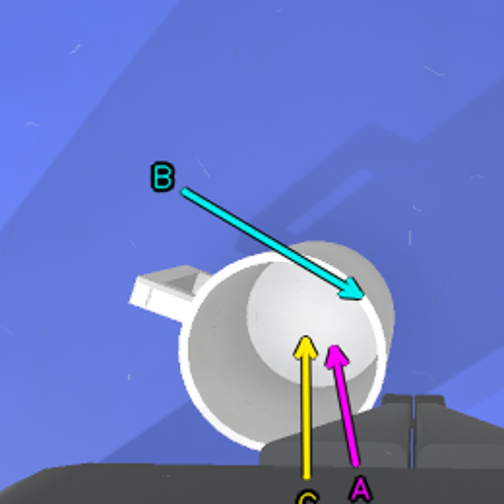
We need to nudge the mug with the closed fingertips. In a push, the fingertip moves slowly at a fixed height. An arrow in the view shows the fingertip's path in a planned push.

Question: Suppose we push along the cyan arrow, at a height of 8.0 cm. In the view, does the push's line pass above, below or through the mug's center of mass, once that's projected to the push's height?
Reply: Above it

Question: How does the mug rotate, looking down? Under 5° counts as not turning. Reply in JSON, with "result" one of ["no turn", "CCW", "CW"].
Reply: {"result": "CW"}
